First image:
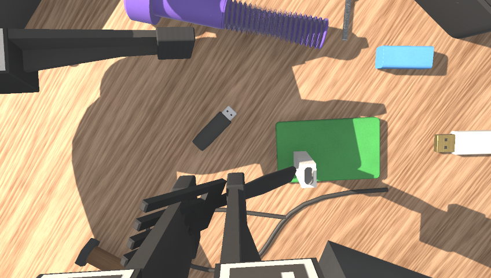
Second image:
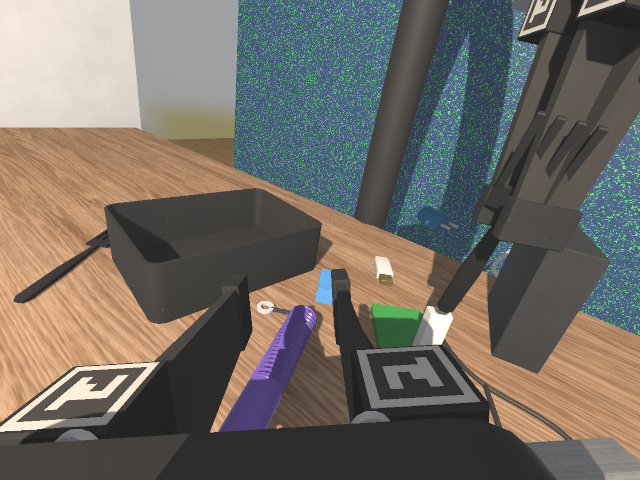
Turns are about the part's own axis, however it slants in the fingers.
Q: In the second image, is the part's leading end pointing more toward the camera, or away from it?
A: Away
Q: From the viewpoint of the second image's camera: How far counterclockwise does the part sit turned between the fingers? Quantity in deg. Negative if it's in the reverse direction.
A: -28
